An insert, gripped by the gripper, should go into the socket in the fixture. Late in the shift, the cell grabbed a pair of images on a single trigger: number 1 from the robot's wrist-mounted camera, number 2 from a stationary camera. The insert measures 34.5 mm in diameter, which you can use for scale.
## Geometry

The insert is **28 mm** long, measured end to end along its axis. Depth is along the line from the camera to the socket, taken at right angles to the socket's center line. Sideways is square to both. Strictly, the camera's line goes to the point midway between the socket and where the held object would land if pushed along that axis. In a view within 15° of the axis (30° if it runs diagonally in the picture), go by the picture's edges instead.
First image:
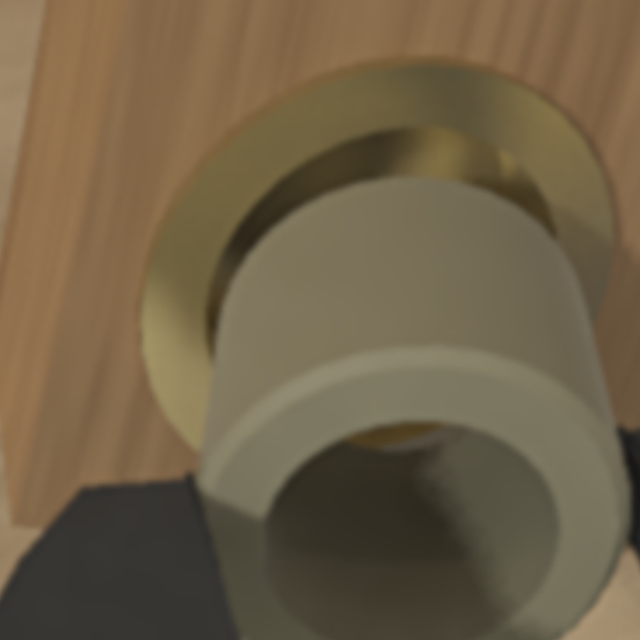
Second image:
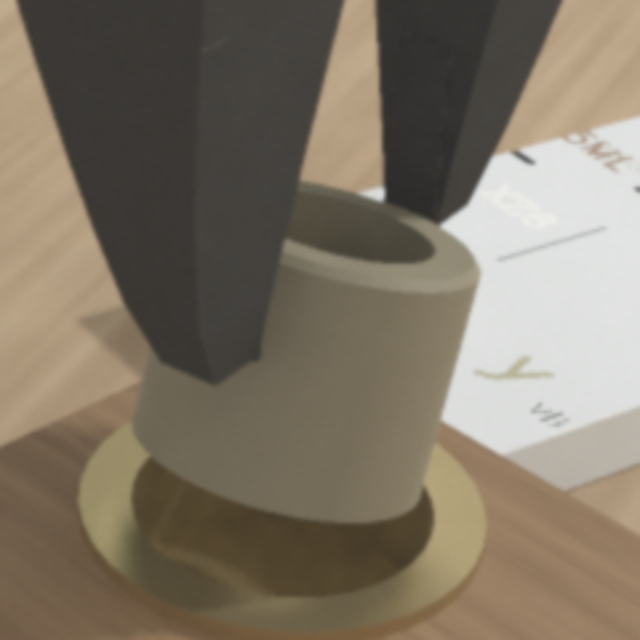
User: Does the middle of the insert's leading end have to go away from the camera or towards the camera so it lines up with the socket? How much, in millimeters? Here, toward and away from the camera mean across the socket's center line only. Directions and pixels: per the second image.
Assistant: 1 mm towards
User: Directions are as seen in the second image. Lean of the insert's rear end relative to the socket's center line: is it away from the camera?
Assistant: Yes
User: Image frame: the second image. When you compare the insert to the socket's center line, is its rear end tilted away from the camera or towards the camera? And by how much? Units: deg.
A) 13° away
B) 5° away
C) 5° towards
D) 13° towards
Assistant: A
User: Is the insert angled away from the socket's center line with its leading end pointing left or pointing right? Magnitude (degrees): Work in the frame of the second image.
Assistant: 9° left
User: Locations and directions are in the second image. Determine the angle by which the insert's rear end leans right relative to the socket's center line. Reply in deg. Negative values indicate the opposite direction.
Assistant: 9
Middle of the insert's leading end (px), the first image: (402, 347)
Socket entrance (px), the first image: (386, 298)
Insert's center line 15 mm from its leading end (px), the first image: (407, 442)
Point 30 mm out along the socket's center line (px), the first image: (492, 495)
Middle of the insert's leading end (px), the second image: (276, 454)
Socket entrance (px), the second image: (283, 503)
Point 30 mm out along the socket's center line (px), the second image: (304, 280)
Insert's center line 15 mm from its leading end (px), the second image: (307, 335)
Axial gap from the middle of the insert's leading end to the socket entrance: 6 mm
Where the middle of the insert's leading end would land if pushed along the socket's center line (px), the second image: (272, 497)
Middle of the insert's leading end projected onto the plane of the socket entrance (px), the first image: (384, 312)
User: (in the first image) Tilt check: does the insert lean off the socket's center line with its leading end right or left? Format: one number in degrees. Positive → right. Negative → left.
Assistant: 13
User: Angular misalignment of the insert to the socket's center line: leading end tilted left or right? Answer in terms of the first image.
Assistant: Right
